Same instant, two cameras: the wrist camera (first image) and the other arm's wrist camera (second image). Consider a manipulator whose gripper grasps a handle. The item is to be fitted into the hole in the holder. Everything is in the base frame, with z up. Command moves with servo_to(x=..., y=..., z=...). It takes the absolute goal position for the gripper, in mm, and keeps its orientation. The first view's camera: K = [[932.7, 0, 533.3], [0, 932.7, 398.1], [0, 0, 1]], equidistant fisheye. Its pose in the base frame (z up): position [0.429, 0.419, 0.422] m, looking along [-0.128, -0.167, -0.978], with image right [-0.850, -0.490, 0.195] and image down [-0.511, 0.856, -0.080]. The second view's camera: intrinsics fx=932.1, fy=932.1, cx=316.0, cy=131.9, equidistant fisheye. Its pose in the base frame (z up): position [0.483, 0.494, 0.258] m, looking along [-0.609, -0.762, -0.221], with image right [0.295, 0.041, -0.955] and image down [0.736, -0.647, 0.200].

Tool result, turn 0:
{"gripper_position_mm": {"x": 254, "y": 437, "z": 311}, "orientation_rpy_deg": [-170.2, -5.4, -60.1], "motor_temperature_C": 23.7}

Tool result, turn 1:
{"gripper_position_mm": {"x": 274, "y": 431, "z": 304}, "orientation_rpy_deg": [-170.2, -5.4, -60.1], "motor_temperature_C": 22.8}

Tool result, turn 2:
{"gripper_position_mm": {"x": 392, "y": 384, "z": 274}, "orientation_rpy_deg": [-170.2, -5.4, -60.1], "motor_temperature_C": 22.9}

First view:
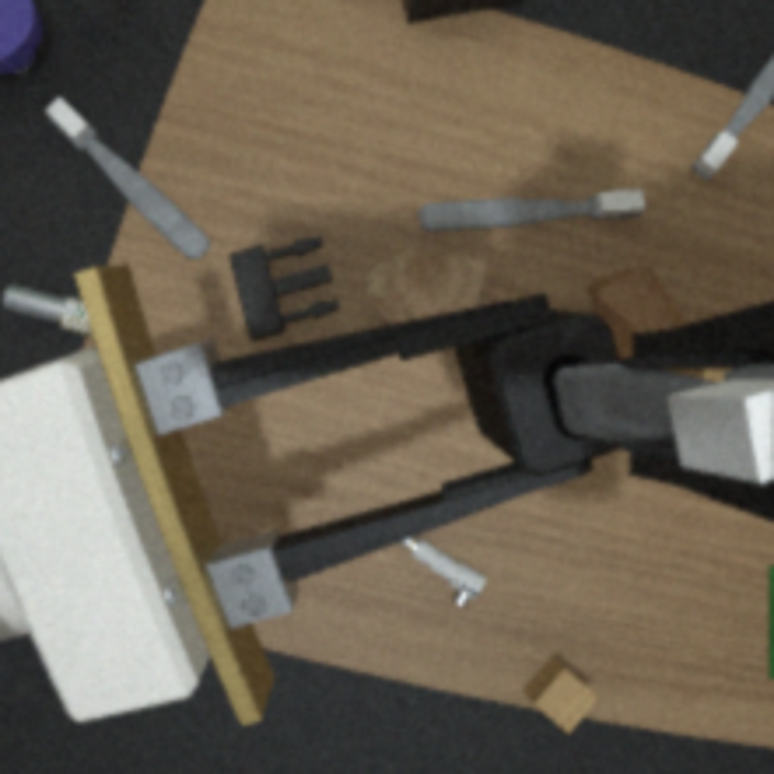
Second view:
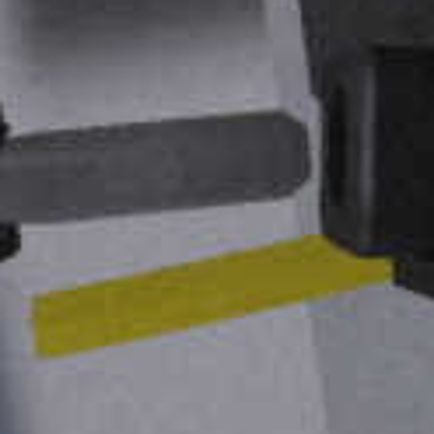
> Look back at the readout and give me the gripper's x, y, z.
{"x": 392, "y": 384, "z": 274}
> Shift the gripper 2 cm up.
servo_to(x=392, y=384, z=294)
